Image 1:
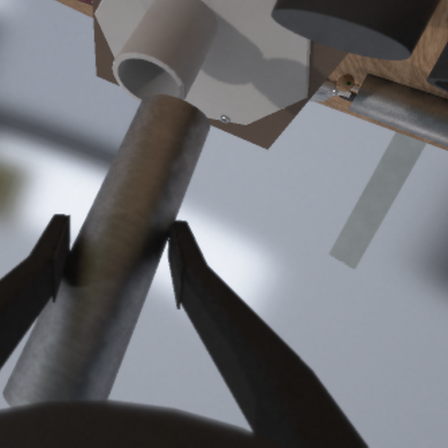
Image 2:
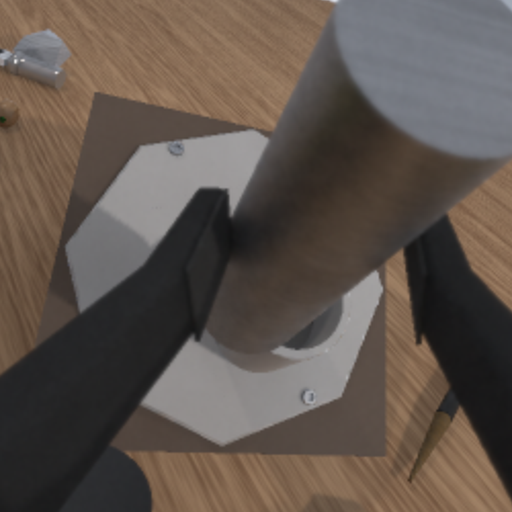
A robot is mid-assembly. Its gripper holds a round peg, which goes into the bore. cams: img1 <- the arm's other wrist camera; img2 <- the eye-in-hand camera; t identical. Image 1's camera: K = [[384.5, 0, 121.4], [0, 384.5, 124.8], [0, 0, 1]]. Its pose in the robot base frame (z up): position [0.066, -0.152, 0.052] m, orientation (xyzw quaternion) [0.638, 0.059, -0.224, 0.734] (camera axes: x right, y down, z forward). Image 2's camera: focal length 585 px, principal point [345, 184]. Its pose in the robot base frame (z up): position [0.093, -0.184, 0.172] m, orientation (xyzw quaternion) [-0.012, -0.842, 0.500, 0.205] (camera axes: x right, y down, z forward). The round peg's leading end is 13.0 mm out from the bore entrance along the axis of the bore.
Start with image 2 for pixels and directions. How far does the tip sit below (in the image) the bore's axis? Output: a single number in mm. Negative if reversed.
4.1
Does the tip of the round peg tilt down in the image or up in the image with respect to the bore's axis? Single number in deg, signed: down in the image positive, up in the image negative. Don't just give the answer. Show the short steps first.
Tip at [252, 298]
50 mm back along its center line: [306, 230]
If it were straight, that would be at [318, 248]
The difference has a component of 17.0 px up in the image
At about 4.66 px/mm, that's 17.0 / 4.66 = 3.6 mm
Its tail end leans asin(3.6 / 50) = 4° that way, so its tip points down in the image
Final answer: 4
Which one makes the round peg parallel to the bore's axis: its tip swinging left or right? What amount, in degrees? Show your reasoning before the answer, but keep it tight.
Tip at [252, 298]
50 mm back along its center line: [306, 230]
If it were straight, that would be at [318, 248]
The difference has a component of 11.4 px left
At about 4.62 px/mm, that's 11.4 / 4.62 = 2.5 mm
Its tail end leans asin(2.5 / 50) = 3° that way, so its tip points right
Final answer: 3° left
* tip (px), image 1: [174, 116]
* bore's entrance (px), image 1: [147, 83]
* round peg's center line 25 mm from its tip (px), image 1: [151, 169]
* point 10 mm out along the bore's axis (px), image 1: [138, 100]
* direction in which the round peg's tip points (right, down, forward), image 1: [0.40, -0.83, 0.39]
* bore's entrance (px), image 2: [298, 299]
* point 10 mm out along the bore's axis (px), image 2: [309, 292]
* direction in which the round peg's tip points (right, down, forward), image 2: [-0.35, 0.44, 0.82]
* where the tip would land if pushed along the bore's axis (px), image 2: [240, 307]
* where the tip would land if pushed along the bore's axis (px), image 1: [186, 92]
